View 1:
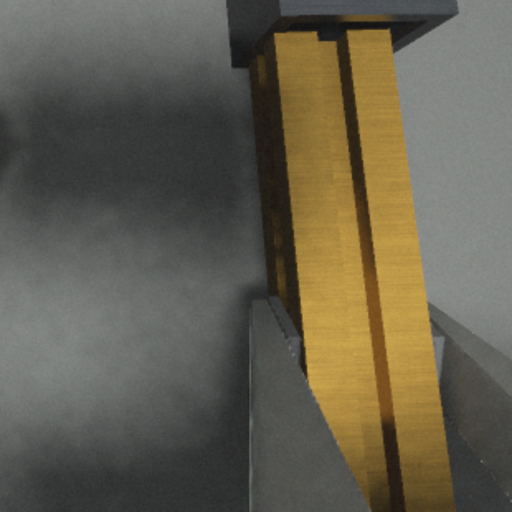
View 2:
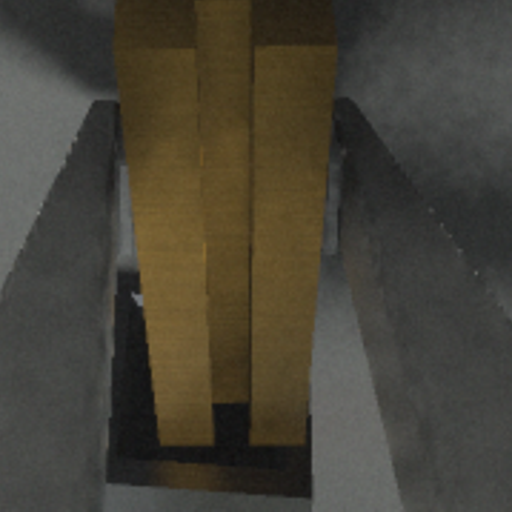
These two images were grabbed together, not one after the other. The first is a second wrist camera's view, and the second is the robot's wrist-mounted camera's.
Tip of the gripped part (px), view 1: [313, 49]
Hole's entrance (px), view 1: [333, 44]
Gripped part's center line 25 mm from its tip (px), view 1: [328, 182]
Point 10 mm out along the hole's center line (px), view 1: [339, 96]
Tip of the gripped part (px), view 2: [229, 371]
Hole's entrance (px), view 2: [204, 376]
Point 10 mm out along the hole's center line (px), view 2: [202, 345]
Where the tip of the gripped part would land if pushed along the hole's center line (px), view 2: [229, 373]
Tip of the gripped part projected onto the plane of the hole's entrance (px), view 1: [313, 45]
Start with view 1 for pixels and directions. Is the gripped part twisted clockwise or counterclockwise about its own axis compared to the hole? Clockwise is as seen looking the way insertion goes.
Counterclockwise
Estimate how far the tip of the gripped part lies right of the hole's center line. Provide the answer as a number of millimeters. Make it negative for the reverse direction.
-3.5
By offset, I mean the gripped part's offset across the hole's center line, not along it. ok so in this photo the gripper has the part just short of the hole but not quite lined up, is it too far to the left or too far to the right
too far to the left
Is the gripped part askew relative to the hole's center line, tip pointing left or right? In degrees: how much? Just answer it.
0.1° right
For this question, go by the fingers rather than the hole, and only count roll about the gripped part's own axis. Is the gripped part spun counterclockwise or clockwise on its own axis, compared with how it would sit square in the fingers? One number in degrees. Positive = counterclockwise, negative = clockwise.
-0.9
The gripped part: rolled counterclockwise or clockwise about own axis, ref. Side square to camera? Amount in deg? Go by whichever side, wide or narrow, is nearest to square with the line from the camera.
19.4° clockwise
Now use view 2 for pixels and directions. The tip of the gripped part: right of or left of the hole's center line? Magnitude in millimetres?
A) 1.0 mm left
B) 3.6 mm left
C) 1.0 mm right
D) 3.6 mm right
D
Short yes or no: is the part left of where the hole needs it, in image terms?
No
